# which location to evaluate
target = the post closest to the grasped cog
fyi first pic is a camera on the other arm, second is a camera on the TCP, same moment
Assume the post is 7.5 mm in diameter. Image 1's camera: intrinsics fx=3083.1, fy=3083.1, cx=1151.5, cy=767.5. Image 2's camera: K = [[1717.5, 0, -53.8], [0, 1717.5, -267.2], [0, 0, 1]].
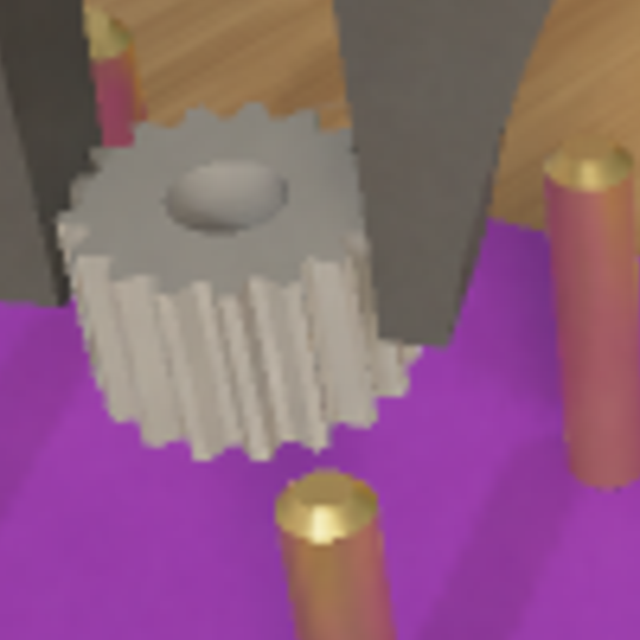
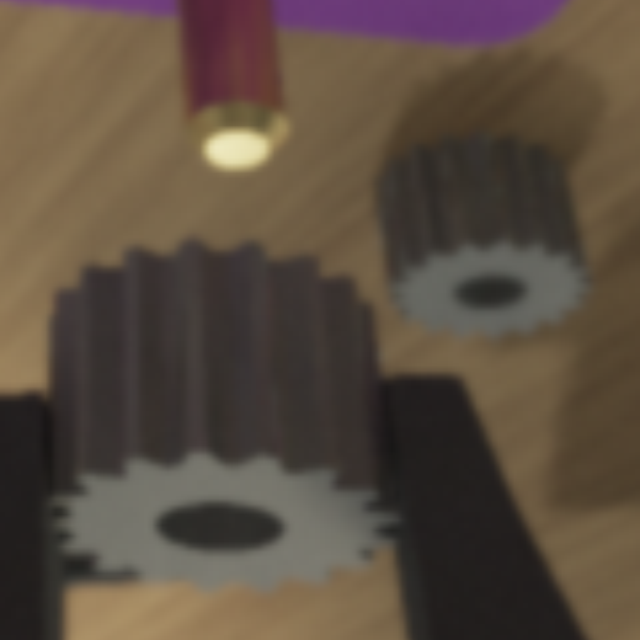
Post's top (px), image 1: (323, 489)
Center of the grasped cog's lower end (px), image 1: (259, 359)
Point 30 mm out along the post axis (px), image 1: (271, 149)
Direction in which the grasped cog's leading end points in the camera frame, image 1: [-0.05, 0.69, 0.72]
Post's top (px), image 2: (237, 149)
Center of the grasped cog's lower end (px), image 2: (210, 319)
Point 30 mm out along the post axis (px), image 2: (275, 579)
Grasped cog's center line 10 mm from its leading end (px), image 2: (217, 466)
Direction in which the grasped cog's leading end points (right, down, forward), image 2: [0.07, -0.70, 0.71]
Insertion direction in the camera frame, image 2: [0.04, -0.70, 0.71]
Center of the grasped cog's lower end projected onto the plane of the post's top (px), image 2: (199, 158)
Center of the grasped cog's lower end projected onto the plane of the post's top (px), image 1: (281, 495)
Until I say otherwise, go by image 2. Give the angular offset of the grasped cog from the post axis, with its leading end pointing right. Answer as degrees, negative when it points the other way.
1
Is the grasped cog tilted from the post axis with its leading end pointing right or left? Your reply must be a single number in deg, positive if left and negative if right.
-1
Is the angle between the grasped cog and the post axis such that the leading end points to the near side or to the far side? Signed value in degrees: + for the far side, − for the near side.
0
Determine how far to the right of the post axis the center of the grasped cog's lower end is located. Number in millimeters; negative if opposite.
-2.8
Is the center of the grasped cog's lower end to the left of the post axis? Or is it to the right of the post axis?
Left
